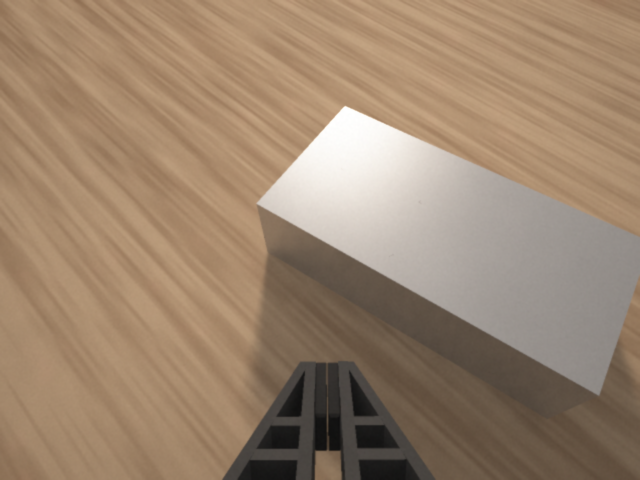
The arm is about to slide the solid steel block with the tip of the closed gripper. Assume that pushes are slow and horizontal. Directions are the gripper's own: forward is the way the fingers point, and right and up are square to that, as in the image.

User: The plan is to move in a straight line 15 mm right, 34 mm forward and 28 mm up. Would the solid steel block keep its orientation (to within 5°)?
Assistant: No.

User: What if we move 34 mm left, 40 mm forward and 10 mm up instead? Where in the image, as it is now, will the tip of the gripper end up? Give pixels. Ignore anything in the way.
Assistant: [216, 273]

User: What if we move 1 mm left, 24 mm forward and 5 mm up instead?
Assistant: [321, 311]

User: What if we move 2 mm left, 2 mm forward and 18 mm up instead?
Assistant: [316, 306]
